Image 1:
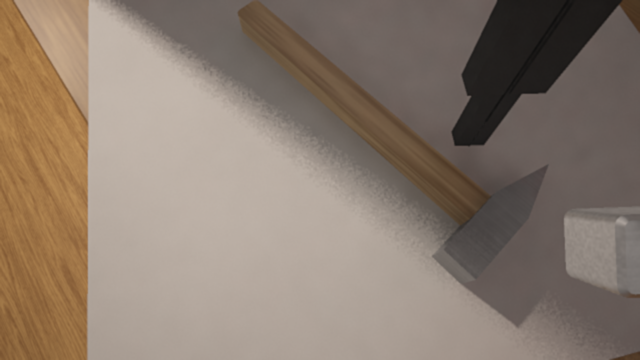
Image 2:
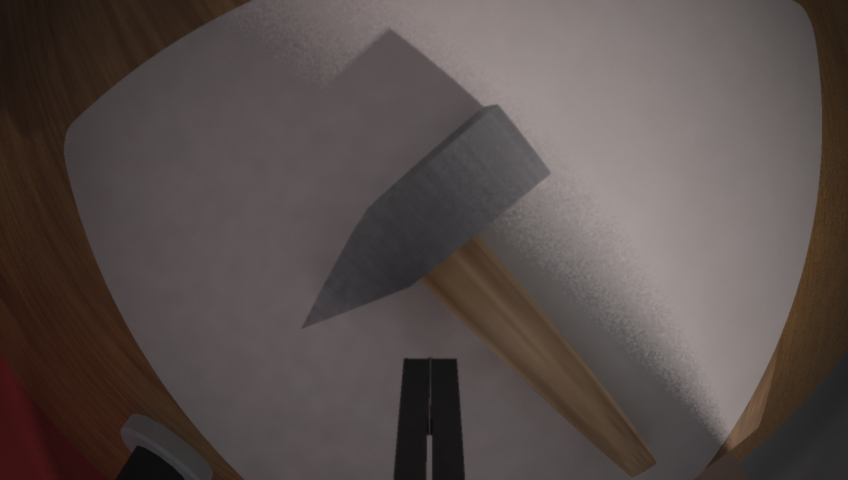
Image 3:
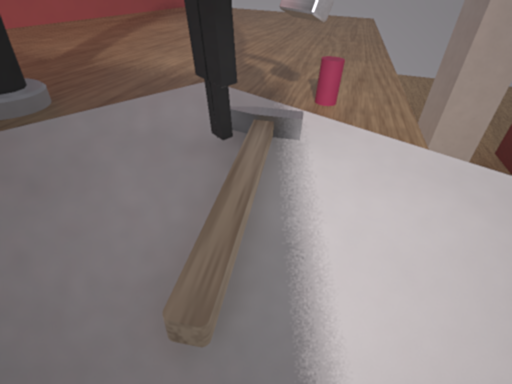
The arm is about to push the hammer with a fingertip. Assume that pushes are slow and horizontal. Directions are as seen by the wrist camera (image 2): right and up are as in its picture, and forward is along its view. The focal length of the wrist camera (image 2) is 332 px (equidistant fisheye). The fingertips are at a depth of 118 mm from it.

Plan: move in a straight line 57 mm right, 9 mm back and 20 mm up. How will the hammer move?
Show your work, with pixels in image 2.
The push goes from (430, 367) to (587, 314).
In image 2, it goes mostly right.
The center of mass is at (458, 255).
The push's line passes below the center of mass.
Pushing right, below the center of mass, turns it counterclockwise.
Answer: It slides, and turns counterclockwise by about 35° (seen from above).

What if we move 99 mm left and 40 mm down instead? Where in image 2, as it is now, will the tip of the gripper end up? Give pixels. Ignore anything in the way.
(217, 425)

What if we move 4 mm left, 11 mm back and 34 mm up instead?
(419, 280)

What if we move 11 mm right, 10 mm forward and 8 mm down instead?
(457, 375)

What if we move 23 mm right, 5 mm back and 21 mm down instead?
(489, 417)

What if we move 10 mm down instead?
(430, 390)
